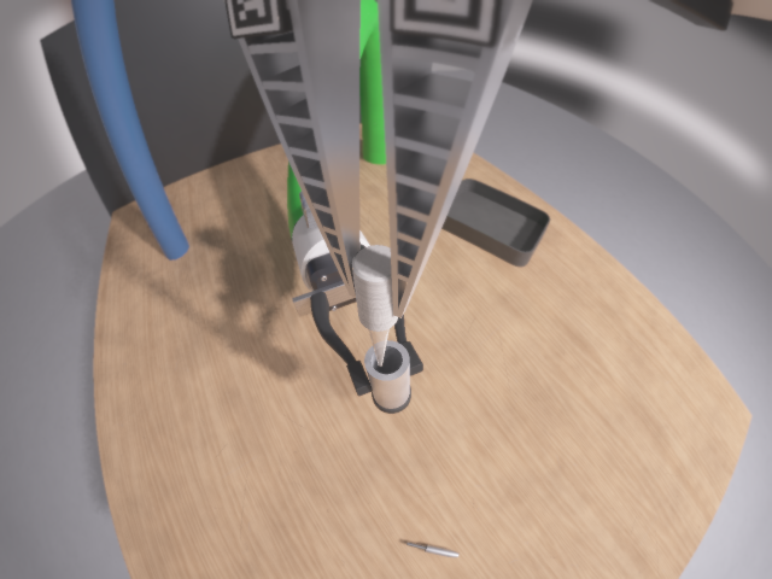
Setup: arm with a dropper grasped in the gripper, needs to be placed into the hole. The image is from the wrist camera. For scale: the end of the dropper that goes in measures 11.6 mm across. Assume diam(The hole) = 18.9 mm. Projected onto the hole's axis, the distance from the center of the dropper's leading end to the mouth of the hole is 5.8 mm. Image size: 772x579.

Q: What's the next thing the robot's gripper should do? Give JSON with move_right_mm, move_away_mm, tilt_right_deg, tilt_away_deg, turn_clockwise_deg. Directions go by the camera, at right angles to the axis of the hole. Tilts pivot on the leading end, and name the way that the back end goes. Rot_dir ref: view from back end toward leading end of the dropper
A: {"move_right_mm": 4.2, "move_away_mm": 5.0, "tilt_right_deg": -3, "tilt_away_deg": 2, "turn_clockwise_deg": 0}
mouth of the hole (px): (386, 359)
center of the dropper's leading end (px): (380, 364)
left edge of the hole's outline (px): (371, 362)
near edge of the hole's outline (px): (389, 374)
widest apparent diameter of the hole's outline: 32 px
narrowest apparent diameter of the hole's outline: 28 px
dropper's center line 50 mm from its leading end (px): (378, 319)
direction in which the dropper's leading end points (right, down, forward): [0.00, 0.60, 0.80]
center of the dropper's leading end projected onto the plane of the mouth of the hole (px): (381, 368)
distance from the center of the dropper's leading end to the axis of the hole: 6.6 mm
